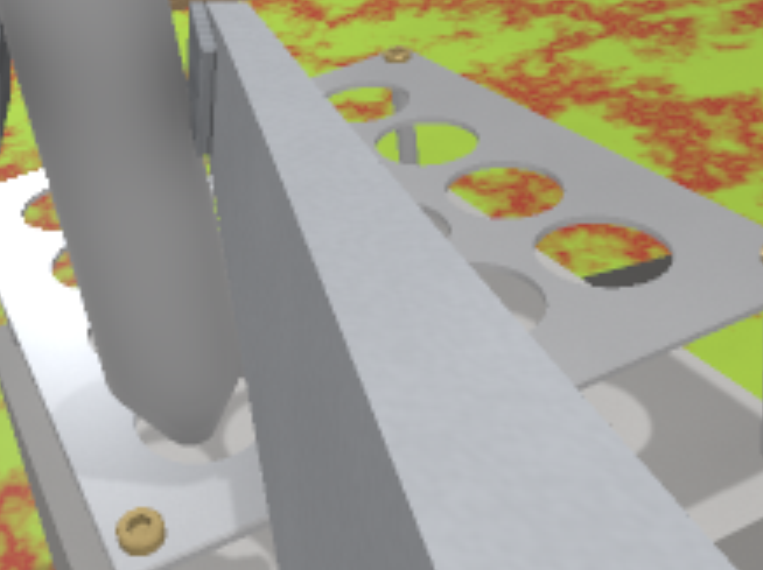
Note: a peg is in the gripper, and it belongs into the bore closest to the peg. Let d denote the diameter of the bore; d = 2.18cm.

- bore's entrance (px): (202, 411)
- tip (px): (191, 426)
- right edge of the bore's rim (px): (269, 397)
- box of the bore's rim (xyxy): [134, 365, 270, 463]
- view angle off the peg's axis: 46°
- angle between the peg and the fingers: 88°
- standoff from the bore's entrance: 1.4 mm
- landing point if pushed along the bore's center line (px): (193, 433)
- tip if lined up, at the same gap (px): (200, 404)

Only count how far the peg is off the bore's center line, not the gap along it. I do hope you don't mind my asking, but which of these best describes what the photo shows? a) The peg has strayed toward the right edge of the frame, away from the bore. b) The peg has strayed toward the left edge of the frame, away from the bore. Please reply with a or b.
b

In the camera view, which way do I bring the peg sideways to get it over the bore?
To the right

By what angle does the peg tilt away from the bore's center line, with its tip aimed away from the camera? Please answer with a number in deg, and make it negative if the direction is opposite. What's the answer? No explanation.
2

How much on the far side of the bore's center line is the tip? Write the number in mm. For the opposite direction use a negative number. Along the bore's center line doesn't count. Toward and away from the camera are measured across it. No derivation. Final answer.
-4.4

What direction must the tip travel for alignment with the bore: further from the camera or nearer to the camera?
further

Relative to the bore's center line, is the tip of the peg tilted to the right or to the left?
right
